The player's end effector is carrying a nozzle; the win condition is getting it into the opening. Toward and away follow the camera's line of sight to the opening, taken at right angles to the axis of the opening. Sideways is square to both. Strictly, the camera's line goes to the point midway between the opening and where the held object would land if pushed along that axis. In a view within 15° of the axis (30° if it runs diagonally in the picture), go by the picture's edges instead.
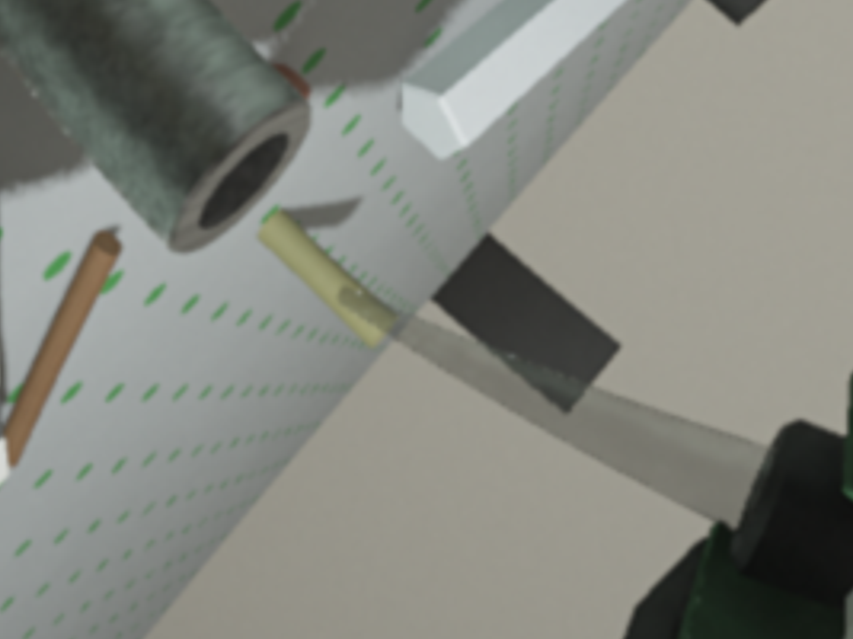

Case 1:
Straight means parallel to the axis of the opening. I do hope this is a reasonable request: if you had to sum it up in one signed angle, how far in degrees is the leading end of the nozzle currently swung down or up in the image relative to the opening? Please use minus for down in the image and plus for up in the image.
-14°
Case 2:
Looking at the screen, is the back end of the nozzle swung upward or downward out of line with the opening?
upward
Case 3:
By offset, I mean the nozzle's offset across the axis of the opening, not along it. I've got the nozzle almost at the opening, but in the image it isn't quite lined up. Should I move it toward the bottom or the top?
top
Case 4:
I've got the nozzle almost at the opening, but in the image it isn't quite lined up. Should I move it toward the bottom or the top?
top
